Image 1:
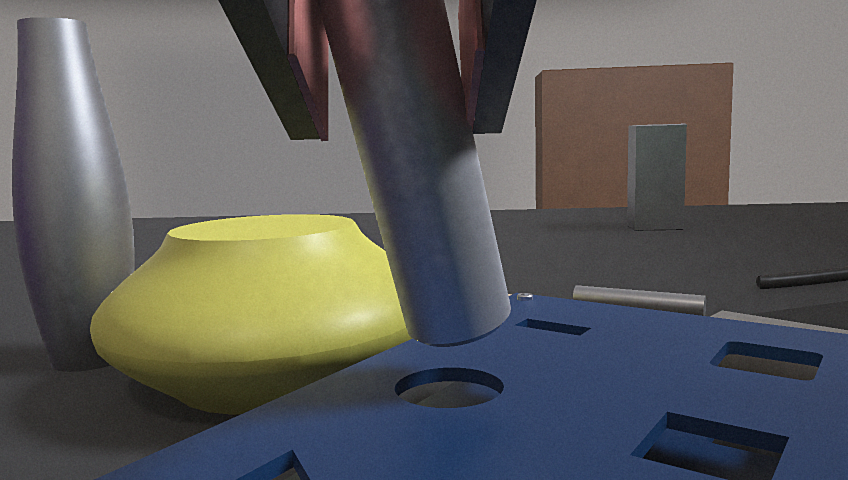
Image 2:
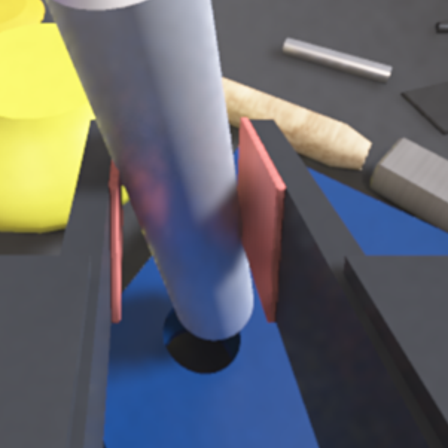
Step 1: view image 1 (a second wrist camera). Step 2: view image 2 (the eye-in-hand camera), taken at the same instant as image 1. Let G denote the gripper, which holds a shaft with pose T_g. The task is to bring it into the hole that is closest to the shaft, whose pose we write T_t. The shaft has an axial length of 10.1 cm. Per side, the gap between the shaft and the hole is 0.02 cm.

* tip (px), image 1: [460, 324]
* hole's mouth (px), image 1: [449, 386]
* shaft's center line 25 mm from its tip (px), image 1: [426, 187]
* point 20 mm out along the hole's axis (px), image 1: [445, 271]
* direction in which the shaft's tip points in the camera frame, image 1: [0.23, 0.92, 0.31]
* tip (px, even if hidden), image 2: [213, 299]
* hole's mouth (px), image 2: [201, 333]
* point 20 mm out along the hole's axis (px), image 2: [208, 287]
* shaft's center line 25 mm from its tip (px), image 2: [200, 253]
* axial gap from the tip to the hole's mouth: 10 mm
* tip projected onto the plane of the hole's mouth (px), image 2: [210, 322]
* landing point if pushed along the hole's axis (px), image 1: [461, 379]
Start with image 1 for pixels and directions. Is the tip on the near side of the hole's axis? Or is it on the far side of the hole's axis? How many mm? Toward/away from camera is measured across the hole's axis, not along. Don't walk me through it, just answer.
3 mm to the far side
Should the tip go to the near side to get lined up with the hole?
yes
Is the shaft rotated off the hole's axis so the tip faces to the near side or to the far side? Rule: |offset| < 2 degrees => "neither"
far side
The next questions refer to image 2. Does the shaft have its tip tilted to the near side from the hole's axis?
no
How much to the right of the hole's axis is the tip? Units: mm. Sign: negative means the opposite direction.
2
